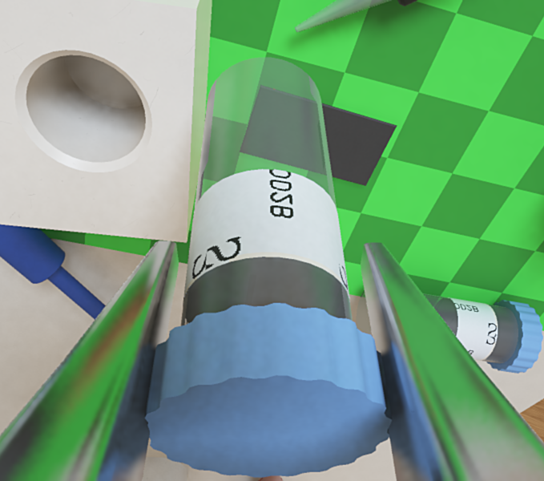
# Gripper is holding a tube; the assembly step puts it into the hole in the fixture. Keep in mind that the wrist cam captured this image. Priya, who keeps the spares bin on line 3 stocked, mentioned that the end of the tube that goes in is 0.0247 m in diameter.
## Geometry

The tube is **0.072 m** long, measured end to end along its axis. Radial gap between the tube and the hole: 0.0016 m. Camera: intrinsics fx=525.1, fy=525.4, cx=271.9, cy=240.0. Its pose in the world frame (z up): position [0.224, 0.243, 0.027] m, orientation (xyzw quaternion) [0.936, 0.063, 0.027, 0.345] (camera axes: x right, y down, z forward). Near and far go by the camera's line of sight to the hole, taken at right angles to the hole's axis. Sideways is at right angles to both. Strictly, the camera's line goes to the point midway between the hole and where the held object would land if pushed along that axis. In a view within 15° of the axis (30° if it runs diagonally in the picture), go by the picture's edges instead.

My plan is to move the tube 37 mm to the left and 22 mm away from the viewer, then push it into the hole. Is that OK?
Not yet. Swing the tube's back end 3° to the left and 6° toward the viewer, pivoting on its tip. Then make that move, and slide it straight in.

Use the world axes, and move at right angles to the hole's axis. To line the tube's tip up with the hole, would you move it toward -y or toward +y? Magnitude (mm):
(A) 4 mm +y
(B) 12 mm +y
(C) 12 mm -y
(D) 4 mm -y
C

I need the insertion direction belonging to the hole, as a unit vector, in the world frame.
[0.00, 0.00, -1.00]

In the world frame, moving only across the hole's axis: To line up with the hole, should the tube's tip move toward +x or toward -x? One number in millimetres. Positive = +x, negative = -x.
-41

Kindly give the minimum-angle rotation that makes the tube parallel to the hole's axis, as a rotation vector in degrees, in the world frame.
[-7, -2, 0]

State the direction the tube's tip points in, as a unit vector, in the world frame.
[-0.03, 0.12, -0.99]
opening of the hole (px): [84, 116]
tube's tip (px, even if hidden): [264, 107]
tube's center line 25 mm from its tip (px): [265, 184]
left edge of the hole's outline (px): [23, 95]
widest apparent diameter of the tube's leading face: 102 px
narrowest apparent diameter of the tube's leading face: 88 px
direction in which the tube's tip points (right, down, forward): [-0.02, -0.74, 0.67]
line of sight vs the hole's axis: 33°
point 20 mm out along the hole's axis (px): [59, 161]
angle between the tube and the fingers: 9°
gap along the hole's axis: 8 mm
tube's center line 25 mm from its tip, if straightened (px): [263, 170]
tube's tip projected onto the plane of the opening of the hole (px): [264, 91]
